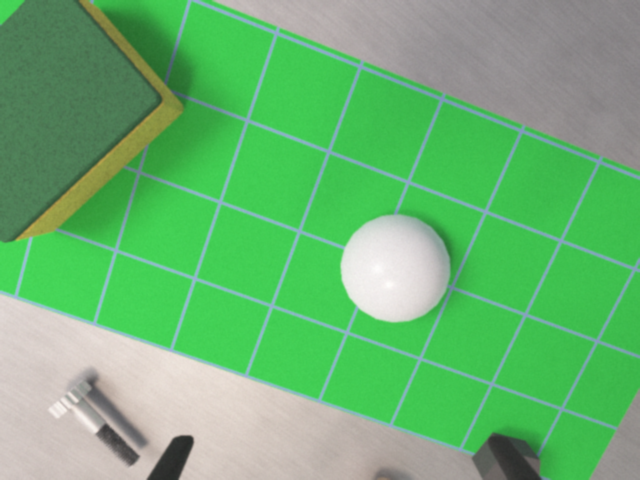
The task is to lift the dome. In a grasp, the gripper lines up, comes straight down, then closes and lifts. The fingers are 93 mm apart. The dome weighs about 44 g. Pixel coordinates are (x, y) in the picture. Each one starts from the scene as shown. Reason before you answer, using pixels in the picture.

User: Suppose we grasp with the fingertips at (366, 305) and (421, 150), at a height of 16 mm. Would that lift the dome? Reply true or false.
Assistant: Way in: a finger hits the dome at (368, 308).
Answer: false

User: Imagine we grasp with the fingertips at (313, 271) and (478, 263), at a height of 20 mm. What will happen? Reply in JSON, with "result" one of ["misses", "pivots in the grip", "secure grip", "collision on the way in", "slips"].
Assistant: Way in: clear.
The fingers overlap it by 13 mm from their tips.
They meet a corner or a slope.
That's too steep for friction to hold.
Answer: {"result": "slips"}
